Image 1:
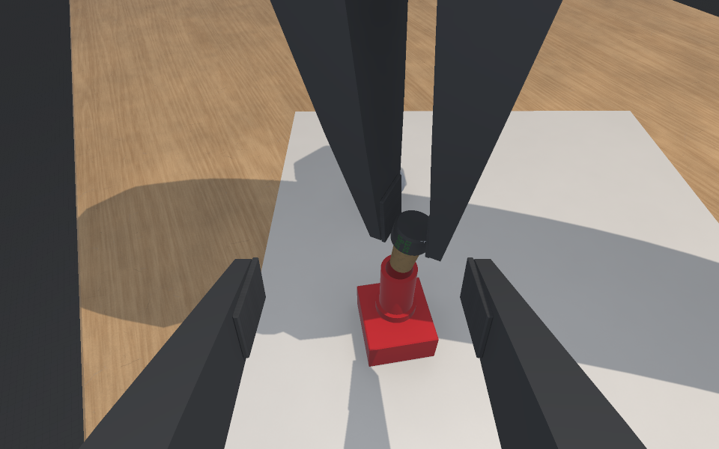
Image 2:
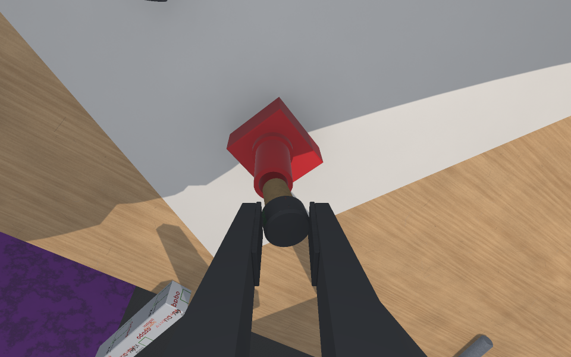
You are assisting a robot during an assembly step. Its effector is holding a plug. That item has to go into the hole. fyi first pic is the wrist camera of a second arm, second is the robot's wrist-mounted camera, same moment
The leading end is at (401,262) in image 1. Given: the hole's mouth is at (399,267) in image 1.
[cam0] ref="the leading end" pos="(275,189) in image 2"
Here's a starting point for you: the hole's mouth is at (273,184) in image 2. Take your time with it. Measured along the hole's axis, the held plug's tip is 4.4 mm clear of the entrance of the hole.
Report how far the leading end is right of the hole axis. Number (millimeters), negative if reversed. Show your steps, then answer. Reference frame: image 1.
Leading end at (401,262), hole at (399,267)
Gap along the axis ≈ 4.4 mm
Pushed straight in, it lands at (400,268)
Its miss has a component of 1.6 px right
Scale that way ≈ 2.03 px/mm
Offset = 1.6 / 2.03 = 0.8 mm
Answer: 0.8

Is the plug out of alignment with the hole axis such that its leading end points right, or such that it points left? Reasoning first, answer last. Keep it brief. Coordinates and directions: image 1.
Leading end at (401,262)
20 mm back along its center line: (410,238)
If it were straight, that would be at (404,235)
The difference has a component of 6.7 px right
At about 2.24 px/mm, that's 6.7 / 2.24 = 3.0 mm
Its tail end leans asin(3.0 / 20) = 9° that way, so its leading end points left
Answer: Left

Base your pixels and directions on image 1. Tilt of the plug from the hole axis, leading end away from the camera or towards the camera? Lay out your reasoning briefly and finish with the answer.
Leading end at (401,262)
20 mm back along its center line: (410,238)
If it were straight, that would be at (404,235)
The difference has a component of 1.4 px towards the camera
At about 1.68 px/mm, that's 1.4 / 1.68 = 0.8 mm
Its tail end leans asin(0.8 / 20) = 2° that way, so its leading end points away from the camera
Answer: Away
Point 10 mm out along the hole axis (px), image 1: (400,255)
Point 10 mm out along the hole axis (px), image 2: (273,196)
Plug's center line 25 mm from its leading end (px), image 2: (285,222)
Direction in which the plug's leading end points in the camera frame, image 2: [-0.20, -0.50, 0.84]
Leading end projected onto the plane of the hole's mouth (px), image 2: (274,184)

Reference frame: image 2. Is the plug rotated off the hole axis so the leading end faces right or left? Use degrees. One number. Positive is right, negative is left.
-9

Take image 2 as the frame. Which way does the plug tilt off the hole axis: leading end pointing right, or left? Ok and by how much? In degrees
Left, 9 degrees
